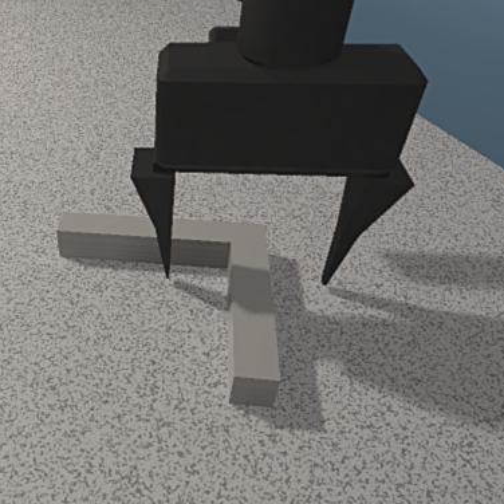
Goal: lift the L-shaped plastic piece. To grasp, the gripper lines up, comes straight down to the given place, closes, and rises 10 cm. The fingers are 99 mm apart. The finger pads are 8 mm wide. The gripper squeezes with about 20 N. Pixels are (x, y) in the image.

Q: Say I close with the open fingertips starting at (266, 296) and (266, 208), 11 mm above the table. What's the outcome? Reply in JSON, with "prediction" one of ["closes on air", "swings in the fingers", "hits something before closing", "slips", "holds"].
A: {"prediction": "hits something before closing"}
